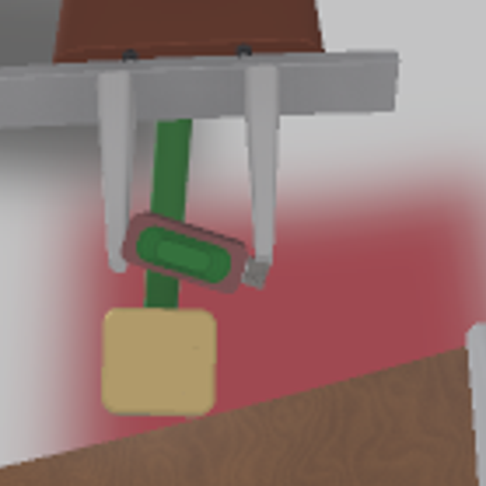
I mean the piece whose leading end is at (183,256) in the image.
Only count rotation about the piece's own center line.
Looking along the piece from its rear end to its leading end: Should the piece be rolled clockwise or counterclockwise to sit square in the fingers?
clockwise
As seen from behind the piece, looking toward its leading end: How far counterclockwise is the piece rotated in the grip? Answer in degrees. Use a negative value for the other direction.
+20
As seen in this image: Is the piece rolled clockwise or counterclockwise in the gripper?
clockwise
